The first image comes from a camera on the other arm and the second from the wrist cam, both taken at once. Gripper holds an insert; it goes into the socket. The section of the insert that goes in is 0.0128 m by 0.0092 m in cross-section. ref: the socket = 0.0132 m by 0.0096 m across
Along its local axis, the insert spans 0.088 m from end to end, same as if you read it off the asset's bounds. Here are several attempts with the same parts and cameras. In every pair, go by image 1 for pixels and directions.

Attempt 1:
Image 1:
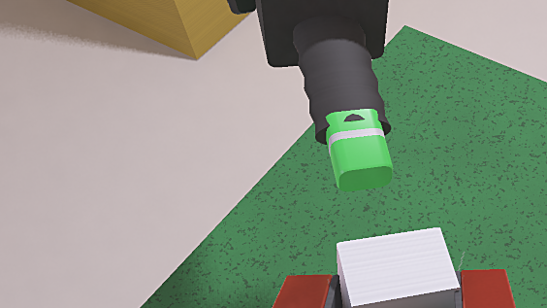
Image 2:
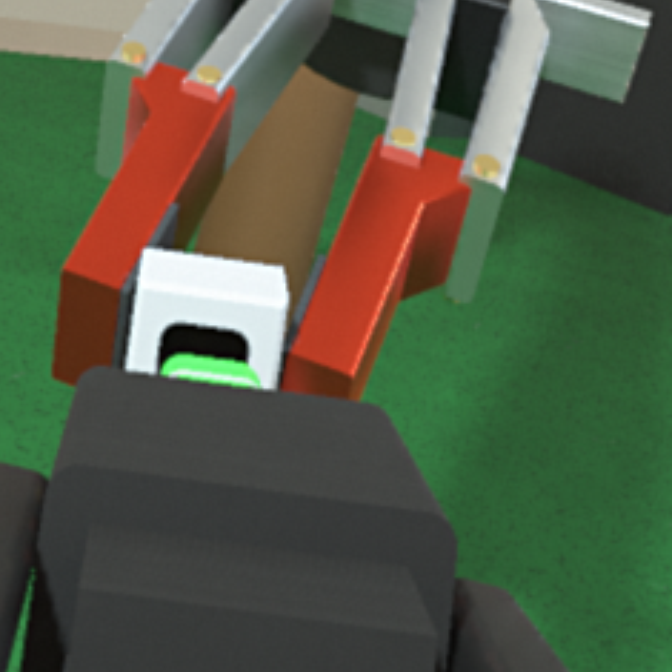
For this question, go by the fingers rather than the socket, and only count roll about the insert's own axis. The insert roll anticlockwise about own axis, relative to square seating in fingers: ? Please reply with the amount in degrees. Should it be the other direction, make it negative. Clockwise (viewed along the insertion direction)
6
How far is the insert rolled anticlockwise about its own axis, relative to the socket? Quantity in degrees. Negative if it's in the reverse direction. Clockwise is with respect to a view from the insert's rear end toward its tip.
0
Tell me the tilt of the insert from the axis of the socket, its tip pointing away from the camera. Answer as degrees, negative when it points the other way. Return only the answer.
8
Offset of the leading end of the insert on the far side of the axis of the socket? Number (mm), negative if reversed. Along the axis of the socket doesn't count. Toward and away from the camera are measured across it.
-3.1
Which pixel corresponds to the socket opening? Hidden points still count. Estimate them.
[387, 259]
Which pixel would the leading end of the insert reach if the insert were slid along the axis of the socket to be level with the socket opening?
[385, 251]

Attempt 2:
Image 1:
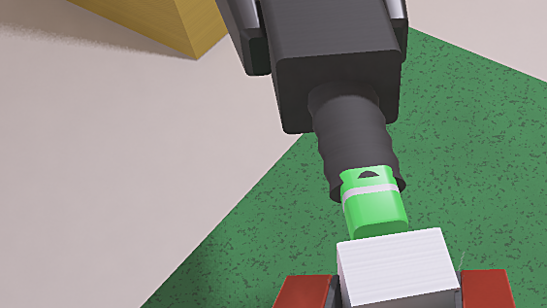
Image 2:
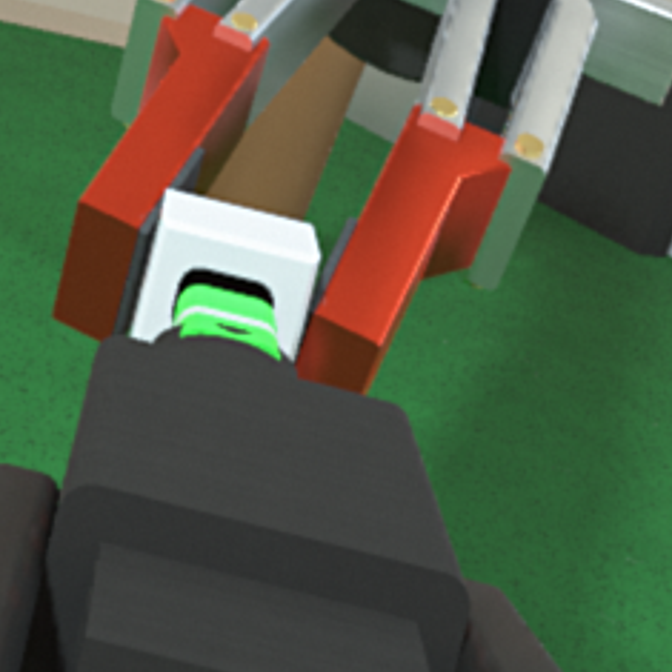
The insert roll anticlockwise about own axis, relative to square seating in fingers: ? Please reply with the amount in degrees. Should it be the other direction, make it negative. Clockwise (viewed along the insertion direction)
0
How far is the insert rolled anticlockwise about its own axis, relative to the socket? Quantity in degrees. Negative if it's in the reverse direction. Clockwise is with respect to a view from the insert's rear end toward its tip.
0
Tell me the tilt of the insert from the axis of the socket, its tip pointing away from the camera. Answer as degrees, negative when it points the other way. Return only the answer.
0
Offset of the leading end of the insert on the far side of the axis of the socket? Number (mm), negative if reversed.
0.0
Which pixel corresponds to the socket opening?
[387, 259]
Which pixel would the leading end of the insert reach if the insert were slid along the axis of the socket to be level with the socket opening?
[387, 259]

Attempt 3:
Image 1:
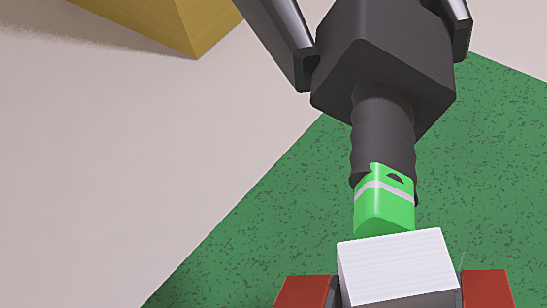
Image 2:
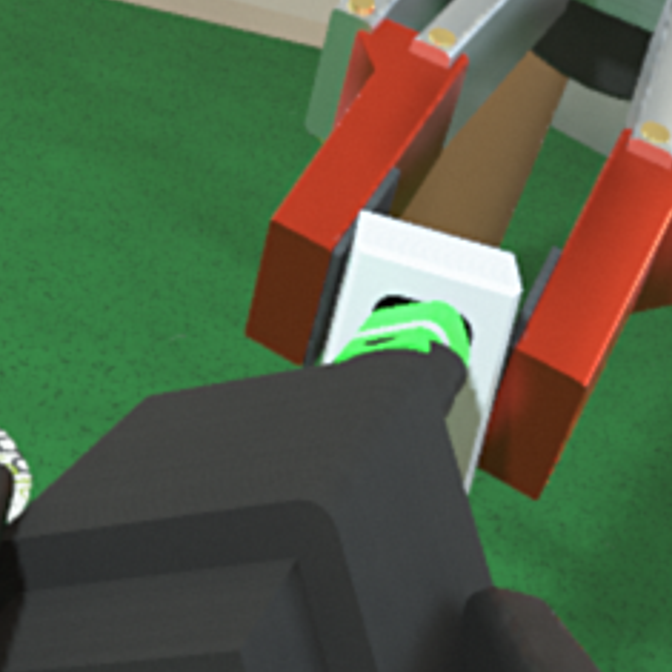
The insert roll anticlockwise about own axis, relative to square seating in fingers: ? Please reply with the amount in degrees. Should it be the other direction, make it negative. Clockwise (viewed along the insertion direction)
32
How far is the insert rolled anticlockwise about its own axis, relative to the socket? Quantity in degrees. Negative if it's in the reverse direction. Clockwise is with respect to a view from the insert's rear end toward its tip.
31
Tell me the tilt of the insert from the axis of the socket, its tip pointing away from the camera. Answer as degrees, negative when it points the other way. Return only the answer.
-6
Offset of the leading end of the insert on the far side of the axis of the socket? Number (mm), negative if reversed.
-1.4
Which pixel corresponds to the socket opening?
[387, 259]
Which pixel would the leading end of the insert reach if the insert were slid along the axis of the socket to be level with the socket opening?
[390, 254]

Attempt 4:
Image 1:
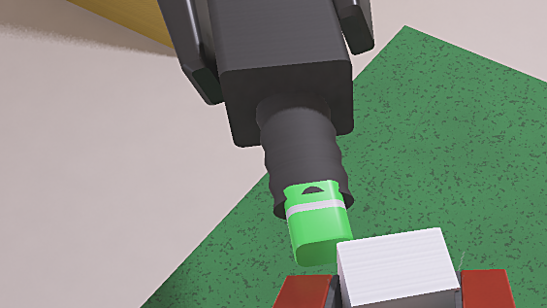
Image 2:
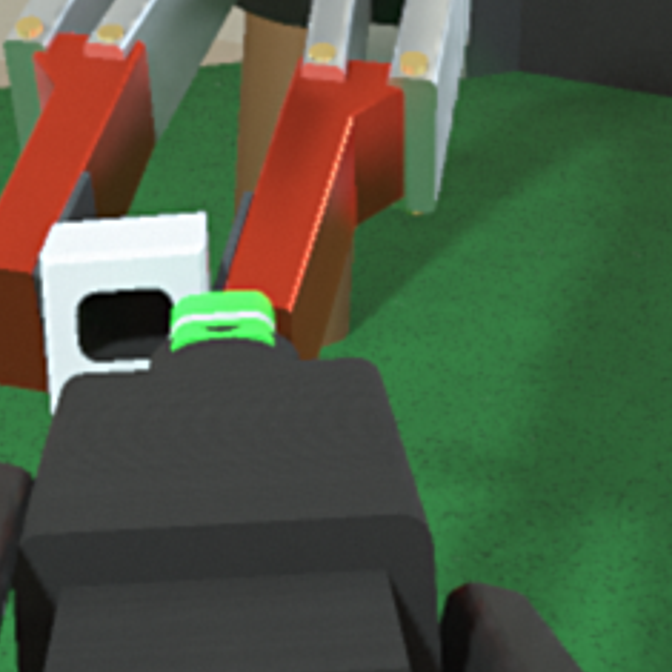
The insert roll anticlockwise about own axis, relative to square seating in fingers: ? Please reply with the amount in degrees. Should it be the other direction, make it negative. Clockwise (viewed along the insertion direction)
17
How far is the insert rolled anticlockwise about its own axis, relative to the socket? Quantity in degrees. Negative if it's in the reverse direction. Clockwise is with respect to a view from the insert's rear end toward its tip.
-1
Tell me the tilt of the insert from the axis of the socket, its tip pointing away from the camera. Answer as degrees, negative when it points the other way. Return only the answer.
0
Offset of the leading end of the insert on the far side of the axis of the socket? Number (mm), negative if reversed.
-2.1
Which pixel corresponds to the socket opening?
[387, 259]
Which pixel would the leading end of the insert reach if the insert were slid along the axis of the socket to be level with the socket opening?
[328, 267]

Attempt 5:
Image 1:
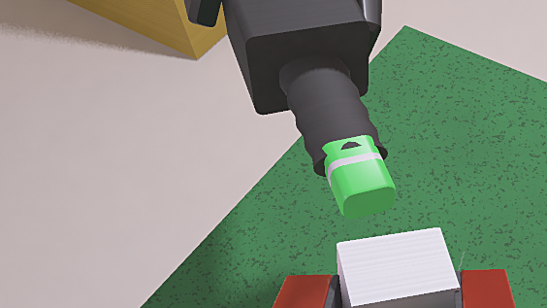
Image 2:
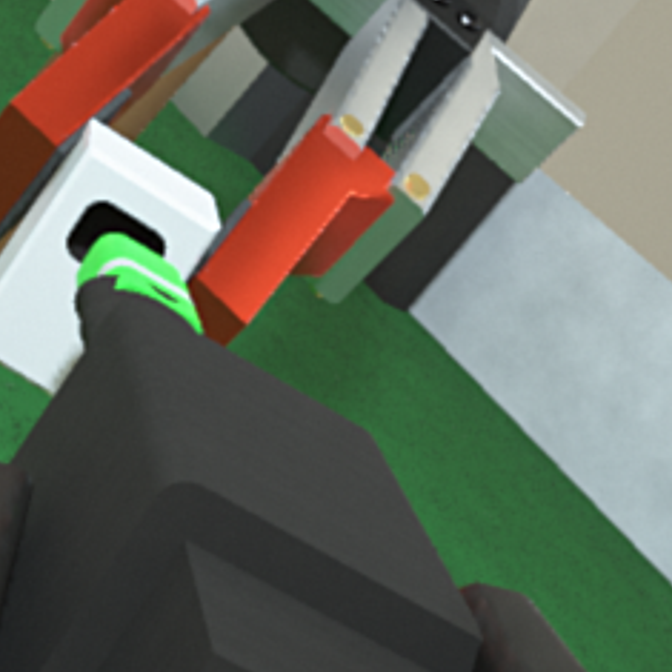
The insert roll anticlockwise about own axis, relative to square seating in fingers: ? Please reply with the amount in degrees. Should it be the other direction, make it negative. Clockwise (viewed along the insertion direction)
-20
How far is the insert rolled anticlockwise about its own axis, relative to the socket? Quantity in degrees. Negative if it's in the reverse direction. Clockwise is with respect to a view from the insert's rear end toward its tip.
0
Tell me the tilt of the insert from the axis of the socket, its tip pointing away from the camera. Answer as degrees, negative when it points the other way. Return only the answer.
2
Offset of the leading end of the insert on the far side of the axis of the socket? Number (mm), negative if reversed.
-1.5
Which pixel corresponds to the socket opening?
[387, 259]
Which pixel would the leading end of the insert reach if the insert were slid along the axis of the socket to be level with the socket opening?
[384, 255]

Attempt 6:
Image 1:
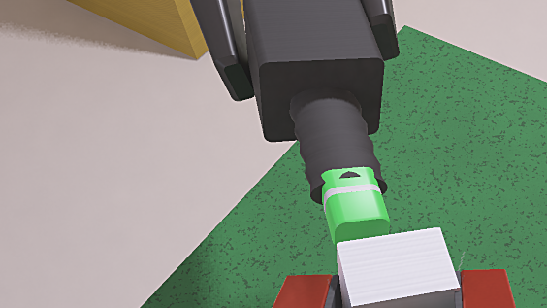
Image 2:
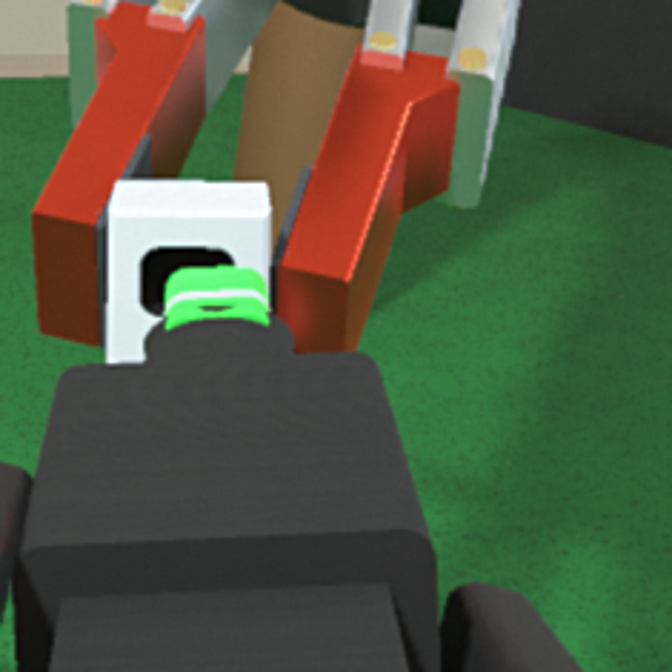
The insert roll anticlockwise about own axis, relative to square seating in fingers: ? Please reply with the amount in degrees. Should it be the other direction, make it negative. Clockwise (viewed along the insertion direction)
17
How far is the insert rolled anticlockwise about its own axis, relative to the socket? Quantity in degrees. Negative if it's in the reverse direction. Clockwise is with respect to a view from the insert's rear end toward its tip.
3
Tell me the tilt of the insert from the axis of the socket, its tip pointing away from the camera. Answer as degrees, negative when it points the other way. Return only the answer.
-3
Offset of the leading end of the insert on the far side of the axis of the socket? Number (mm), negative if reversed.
-0.7
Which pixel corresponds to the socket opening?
[387, 259]
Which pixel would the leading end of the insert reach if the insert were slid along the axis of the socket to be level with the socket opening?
[369, 262]
